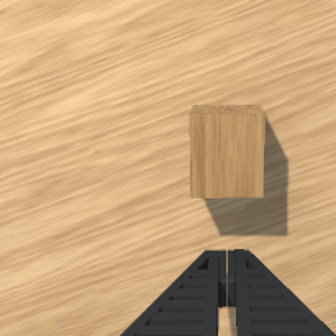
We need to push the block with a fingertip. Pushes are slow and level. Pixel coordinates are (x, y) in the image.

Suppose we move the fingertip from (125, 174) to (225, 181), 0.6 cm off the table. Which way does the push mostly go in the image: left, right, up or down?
right

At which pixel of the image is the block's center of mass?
(227, 149)

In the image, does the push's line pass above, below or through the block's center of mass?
Below it

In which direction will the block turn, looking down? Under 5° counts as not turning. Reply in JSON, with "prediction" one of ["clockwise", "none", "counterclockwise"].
{"prediction": "counterclockwise"}
